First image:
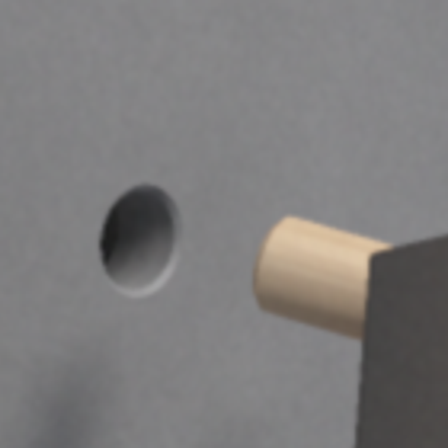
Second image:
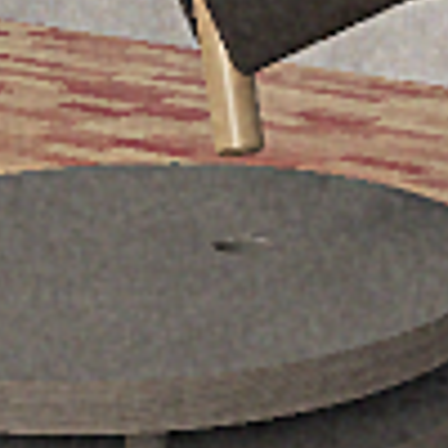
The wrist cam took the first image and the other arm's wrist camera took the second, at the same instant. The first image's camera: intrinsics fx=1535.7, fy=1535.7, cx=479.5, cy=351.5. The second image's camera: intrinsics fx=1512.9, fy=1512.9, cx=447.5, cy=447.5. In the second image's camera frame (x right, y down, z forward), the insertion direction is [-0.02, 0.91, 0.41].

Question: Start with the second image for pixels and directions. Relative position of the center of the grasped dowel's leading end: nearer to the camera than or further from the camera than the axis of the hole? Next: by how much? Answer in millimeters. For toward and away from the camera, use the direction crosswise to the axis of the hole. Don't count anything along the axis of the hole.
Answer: Nearer, 1 mm
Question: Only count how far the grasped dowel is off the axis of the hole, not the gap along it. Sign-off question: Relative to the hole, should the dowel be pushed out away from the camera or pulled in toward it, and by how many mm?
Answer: Out away from the camera, 1 mm
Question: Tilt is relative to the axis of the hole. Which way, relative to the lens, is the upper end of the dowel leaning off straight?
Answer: Away from the lens
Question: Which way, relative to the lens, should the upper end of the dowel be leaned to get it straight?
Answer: Toward the lens
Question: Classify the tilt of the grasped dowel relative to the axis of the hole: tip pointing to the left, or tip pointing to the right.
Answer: Right
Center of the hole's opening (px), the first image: (142, 241)
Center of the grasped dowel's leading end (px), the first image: (270, 262)
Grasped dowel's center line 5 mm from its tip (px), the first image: (336, 281)
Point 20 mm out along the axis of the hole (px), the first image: (355, 281)
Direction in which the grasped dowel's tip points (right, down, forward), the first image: [-0.94, -0.28, 0.22]
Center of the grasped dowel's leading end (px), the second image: (241, 154)
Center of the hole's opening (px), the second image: (242, 244)
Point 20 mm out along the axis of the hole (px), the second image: (237, 102)
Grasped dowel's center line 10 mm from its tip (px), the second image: (230, 80)
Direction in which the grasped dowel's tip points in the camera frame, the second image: [0.13, 0.99, 0.11]
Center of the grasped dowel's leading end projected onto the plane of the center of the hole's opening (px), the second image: (244, 246)
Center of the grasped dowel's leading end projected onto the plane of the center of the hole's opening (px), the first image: (135, 236)
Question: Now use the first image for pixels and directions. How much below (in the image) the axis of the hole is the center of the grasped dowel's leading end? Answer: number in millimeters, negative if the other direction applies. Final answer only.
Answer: 0
